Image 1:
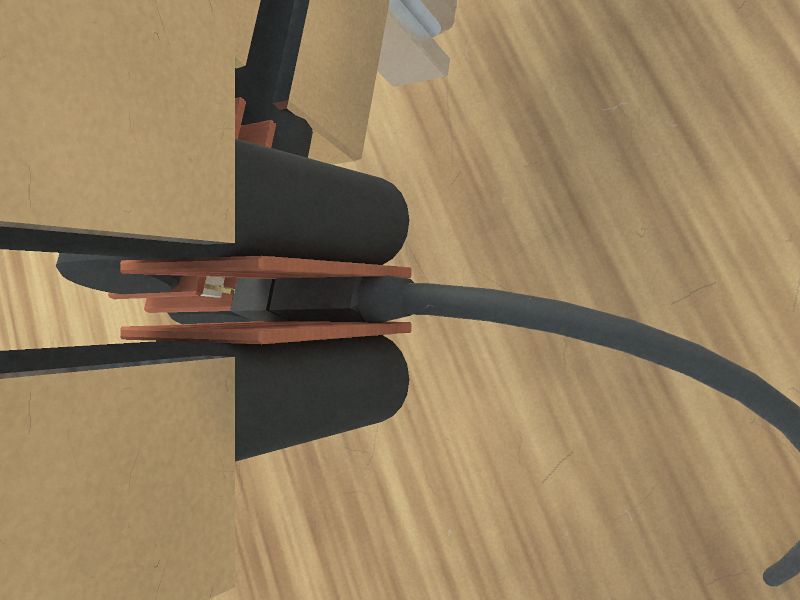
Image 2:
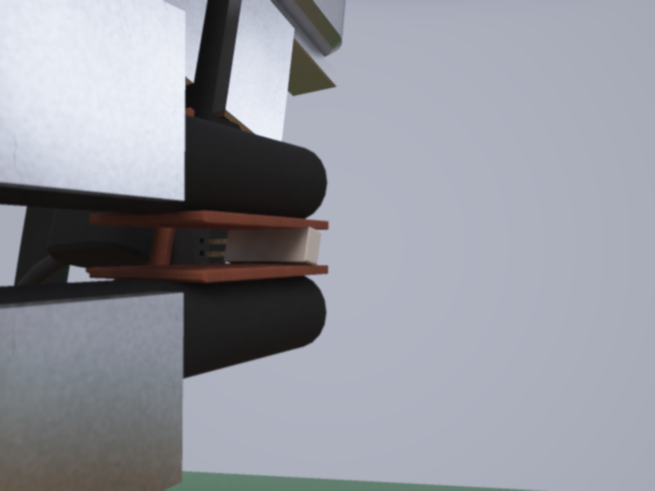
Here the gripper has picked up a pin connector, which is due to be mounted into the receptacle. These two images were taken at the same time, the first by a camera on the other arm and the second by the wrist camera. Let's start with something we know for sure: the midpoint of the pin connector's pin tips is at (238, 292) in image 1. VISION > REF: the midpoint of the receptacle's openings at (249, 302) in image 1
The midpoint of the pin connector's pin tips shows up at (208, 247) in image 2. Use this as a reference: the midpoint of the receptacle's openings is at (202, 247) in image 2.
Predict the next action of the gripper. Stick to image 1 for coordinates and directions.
Tilt the pin connector's back end 11° down in the image and 3° closer to the camera, pivoting on its tip. Roll it 13° counterclockwise, as seen from its back end. Move the pin connector 2 mm down in the image and 1 mm closer to the camera. Then push it straight in.
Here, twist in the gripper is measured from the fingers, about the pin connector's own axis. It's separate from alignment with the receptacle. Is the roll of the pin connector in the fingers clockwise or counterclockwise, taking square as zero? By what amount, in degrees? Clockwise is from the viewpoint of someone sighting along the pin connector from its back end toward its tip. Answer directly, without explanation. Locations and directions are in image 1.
13° clockwise
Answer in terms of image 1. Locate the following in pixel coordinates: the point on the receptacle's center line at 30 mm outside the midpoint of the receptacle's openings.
(126, 306)
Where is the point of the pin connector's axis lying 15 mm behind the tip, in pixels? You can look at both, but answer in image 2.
(262, 247)
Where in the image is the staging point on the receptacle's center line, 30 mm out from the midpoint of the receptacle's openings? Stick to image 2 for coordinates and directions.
(332, 248)
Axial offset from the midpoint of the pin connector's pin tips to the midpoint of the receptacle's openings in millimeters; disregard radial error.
3 mm
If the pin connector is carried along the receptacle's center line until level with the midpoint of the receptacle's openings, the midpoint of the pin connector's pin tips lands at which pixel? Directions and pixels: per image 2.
(196, 247)
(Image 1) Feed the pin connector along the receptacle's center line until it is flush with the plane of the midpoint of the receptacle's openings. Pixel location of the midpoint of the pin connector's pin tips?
(252, 292)
